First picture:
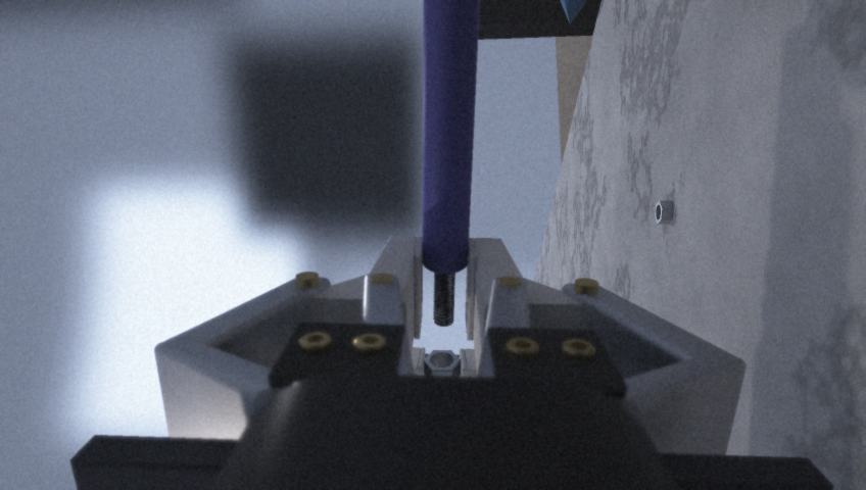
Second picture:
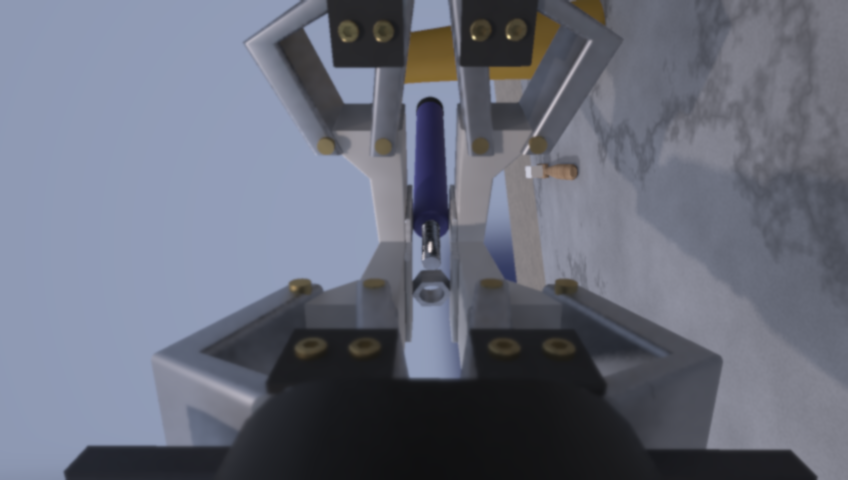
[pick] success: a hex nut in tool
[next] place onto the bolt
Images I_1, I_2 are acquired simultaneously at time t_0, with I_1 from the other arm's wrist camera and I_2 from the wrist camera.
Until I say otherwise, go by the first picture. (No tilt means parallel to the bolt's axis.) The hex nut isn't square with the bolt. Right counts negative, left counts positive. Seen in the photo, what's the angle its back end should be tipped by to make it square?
3°
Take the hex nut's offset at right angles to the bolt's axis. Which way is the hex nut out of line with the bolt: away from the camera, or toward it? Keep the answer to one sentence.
It is out of line toward the camera.
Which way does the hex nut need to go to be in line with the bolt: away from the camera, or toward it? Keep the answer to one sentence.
It needs to go away from the camera.
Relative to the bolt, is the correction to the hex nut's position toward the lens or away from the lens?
Away from the lens
